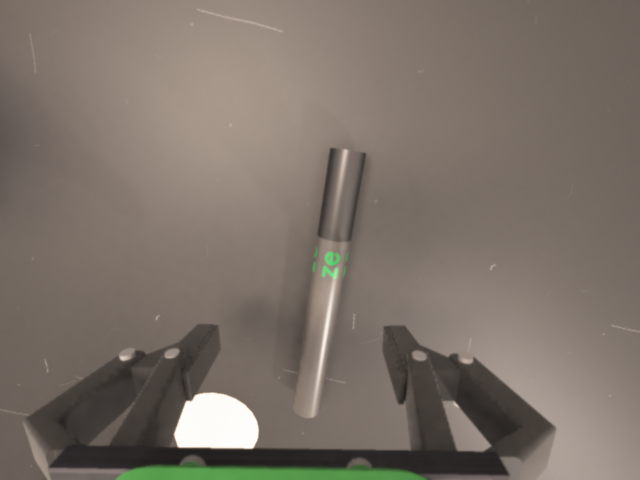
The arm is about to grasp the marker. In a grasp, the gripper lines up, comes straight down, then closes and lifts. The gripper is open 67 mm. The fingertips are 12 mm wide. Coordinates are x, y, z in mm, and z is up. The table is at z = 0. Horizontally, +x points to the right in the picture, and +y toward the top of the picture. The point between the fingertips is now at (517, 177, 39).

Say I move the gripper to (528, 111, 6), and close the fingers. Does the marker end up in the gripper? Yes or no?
Yes

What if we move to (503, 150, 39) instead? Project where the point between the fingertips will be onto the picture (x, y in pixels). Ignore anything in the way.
(270, 391)

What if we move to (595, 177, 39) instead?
(491, 339)
